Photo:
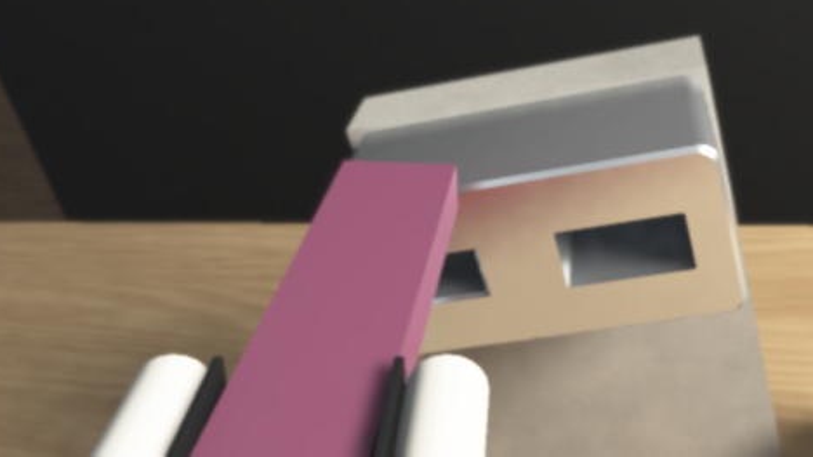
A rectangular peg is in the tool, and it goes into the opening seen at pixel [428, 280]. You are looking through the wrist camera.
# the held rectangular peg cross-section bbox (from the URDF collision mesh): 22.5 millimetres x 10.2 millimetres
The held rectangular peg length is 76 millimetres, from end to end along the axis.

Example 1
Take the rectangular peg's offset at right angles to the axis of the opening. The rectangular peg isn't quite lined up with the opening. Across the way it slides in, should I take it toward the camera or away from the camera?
away
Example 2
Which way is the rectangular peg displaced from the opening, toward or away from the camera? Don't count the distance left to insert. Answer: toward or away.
toward
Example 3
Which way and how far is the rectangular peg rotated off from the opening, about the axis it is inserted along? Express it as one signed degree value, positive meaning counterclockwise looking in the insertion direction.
-14°
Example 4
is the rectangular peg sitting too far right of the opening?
no
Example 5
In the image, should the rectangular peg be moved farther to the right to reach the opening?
Yes
